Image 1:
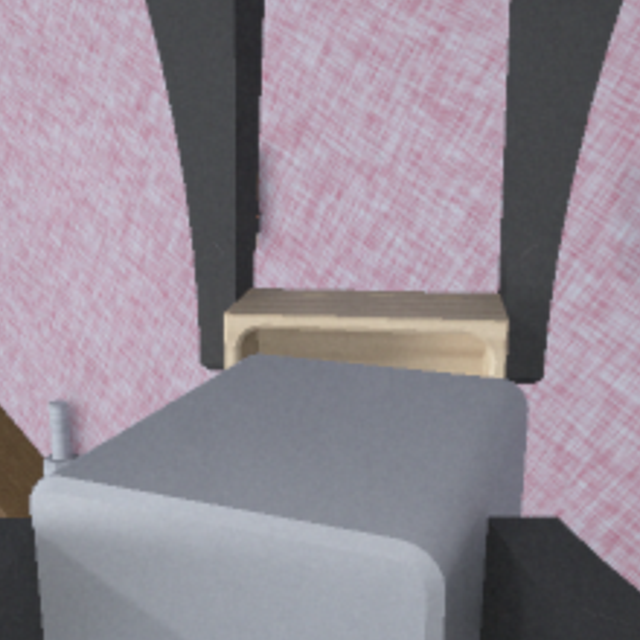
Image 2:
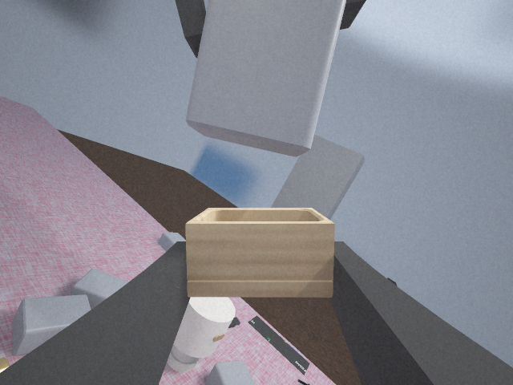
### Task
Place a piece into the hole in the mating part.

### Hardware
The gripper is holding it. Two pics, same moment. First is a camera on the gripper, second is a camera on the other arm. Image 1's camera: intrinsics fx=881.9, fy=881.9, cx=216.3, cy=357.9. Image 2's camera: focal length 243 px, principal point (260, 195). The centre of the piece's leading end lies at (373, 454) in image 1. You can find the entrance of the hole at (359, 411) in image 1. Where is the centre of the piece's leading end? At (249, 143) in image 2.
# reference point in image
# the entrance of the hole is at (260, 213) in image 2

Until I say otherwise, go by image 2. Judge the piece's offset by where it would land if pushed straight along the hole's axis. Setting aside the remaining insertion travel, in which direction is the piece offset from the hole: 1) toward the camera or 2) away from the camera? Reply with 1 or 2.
1
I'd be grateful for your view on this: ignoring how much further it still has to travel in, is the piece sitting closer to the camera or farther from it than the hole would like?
closer
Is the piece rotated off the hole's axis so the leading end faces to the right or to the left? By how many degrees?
left, 13°
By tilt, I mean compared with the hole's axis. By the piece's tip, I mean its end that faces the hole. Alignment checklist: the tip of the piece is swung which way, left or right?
left
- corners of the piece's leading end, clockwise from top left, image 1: (247, 358), (521, 386), (509, 559), (249, 511)
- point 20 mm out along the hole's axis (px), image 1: (348, 454)
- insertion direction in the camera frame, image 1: [0.23, -0.26, 0.94]
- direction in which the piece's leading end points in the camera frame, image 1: [0.44, -0.25, 0.86]
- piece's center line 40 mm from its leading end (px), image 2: (274, 26)
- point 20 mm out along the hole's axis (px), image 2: (260, 159)
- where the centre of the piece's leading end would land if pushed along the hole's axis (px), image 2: (249, 214)
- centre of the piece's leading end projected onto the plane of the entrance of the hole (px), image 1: (383, 398)
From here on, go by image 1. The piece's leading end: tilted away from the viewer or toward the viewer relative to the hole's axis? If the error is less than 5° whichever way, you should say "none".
none
